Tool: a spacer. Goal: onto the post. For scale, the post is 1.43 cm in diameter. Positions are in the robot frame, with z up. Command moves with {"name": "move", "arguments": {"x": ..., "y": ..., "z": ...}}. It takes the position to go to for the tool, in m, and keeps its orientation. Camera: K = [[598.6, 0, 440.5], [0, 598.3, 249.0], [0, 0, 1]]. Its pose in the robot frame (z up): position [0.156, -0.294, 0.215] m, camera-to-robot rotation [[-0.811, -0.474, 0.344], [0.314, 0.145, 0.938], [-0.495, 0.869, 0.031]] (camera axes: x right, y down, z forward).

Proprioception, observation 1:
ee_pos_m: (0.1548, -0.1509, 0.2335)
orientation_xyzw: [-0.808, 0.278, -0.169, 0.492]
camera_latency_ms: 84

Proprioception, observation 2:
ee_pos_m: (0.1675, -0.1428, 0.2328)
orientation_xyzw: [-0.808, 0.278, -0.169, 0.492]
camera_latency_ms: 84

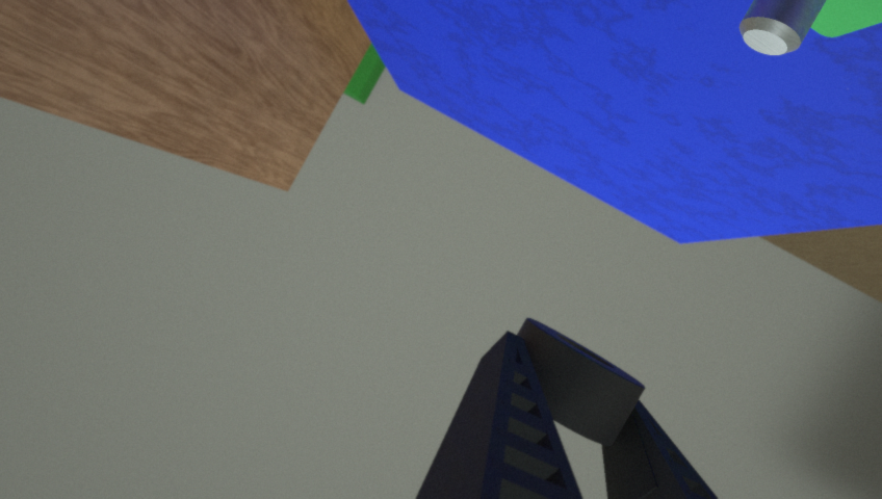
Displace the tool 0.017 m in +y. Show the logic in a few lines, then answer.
Now at (0.1675, -0.1428, 0.2328)
Move by (0.0000, 0.0170, 0.0000)
x: 0.1675 + 0.0000 = 0.1675
y: -0.1428 + 0.0170 = -0.1258
z: 0.2328 + 0.0000 = 0.2328
=> {"name": "move", "arguments": {"x": 0.1675, "y": -0.1258, "z": 0.2328}}

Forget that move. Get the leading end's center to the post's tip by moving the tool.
{"name": "move", "arguments": {"x": 0.1674, "y": -0.1423, "z": 0.1481}}

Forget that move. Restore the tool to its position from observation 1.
{"name": "move", "arguments": {"x": 0.1548, "y": -0.1509, "z": 0.2335}}
